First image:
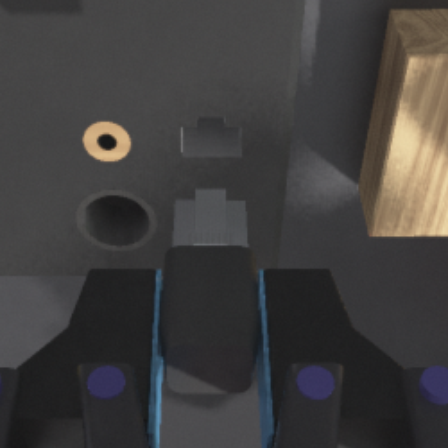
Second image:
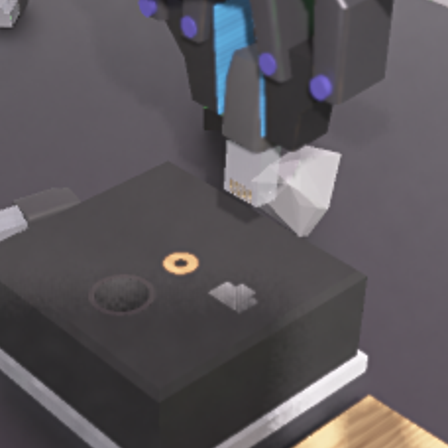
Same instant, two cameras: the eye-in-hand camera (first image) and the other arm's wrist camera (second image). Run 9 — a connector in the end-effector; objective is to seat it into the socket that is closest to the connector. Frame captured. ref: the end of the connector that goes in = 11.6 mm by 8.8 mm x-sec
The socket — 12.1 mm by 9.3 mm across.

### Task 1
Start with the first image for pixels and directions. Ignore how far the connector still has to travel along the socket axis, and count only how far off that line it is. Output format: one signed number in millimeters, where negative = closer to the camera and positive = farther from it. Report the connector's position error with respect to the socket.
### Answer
-5.1

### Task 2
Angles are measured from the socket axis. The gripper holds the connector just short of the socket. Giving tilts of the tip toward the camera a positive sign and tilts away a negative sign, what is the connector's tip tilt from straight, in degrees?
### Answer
-5°
